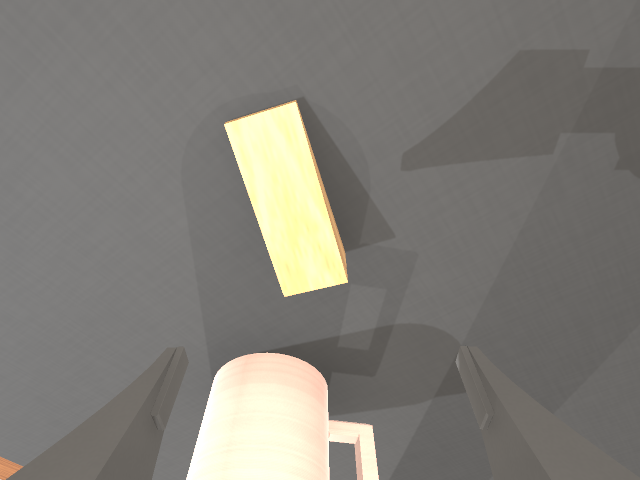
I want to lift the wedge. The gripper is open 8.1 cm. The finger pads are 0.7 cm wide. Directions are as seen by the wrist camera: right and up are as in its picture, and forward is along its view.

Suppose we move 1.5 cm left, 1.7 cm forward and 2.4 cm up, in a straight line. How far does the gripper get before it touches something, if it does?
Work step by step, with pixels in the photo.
Path of the gripper's tip: (321, 353) to (278, 268)
Height above the table: 7.6 cm to 4.8 cm
Nothing is in the way.
Answer: All the way

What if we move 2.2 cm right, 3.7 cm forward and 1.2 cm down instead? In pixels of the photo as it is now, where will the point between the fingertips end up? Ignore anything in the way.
(377, 353)

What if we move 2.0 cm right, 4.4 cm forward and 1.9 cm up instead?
(369, 275)

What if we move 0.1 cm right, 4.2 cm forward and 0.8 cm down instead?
(323, 341)

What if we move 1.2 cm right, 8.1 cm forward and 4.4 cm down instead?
(344, 390)

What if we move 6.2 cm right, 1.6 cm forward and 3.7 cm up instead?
(502, 231)
